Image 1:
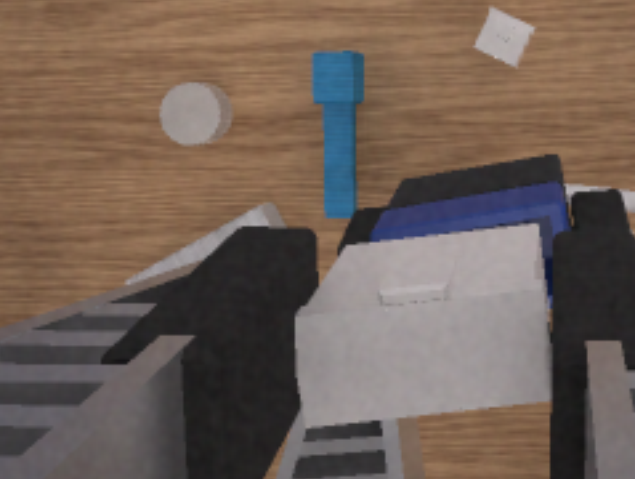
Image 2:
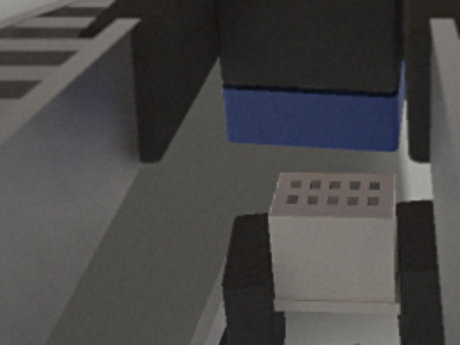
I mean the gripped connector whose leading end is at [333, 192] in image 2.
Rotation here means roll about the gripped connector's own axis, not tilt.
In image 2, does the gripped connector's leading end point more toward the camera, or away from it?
toward
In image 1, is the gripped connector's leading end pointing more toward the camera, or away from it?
away
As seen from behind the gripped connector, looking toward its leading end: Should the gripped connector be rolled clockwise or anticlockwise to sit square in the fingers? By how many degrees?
8° clockwise
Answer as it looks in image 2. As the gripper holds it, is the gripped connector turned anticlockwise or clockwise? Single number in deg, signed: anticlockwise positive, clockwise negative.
-8
